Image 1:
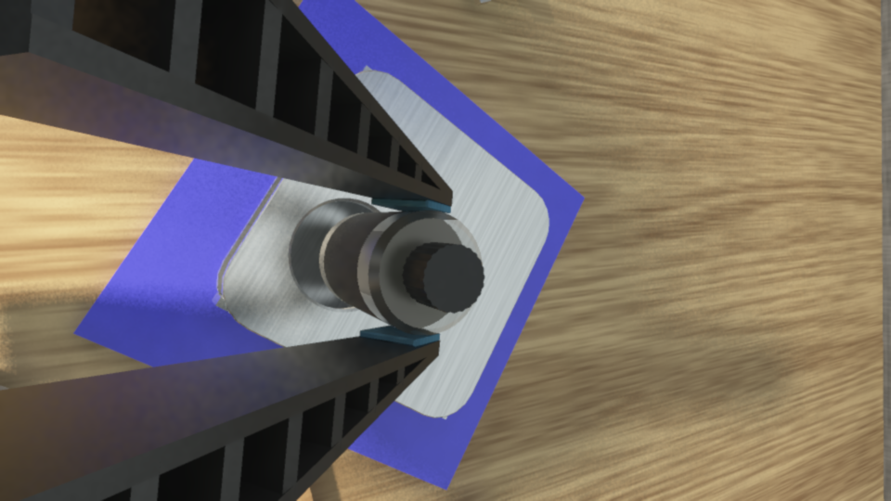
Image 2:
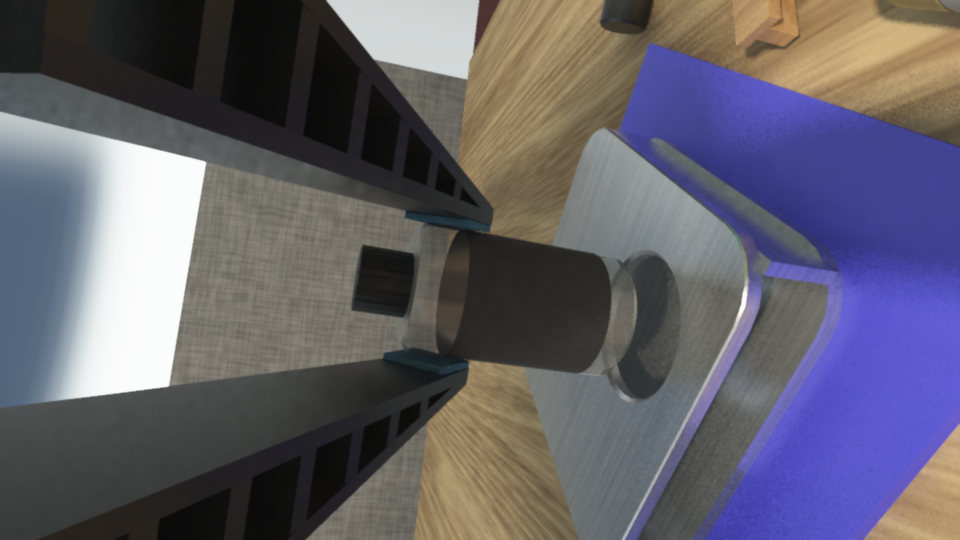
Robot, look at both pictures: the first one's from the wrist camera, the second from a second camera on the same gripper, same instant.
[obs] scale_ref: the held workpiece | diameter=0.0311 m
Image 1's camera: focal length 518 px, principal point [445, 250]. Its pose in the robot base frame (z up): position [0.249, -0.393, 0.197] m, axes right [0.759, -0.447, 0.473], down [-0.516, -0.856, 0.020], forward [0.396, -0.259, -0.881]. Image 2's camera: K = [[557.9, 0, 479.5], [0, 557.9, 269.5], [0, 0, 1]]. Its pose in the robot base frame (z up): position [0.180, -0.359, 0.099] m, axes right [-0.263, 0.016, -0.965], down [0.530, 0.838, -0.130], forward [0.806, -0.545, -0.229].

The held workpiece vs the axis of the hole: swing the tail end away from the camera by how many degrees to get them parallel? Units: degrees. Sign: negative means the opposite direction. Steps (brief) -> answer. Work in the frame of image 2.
If it were straight, the held workpiece would be seen about 63° from end-on
It's seen about 62° from end-on
Its tail end leans 63 - 62 = 1° towards the camera, so its leading end points away from the camera
Answer: 1

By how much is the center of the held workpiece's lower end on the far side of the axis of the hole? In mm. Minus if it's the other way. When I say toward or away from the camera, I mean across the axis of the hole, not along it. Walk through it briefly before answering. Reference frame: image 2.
Image 2: leading end at [608, 316], hole at [635, 325]
Image 1: leading end at [364, 259], hole at [346, 255]
Let g be the gap along the axis, d the offset away from image 2's camera, and s the offset downward in image 2
s ≈ -1.3 mm
In image 2 it looks 7.0 mm out along the axis: 0.87 g + 0.49 d = 7.0
In image 1 it looks 5.9 mm out along the axis: 0.3 g + 0.95 d - 0.1 s = 5.9
Solving: g = 5.6 mm, d = 4.3 mm
Answer: 4.3

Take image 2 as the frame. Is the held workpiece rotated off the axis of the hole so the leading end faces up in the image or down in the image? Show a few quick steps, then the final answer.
Leading end at [608, 316]
50 mm back along its center line: [421, 287]
If it were straight, that would be at [419, 293]
The difference has a component of 6.5 px up in the image
At about 4.17 px/mm, that's 6.5 / 4.17 = 1.6 mm
Its tail end leans asin(1.6 / 50) = 2° that way, so its leading end points down in the image
Answer: Down
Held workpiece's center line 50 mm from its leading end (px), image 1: [426, 272]
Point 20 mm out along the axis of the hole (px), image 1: [366, 257]
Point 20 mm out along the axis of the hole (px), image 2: [563, 316]
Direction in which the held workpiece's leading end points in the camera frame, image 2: [0.95, 0.16, 0.25]
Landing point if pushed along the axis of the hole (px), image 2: [628, 319]
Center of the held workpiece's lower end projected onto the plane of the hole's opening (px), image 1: [358, 258]
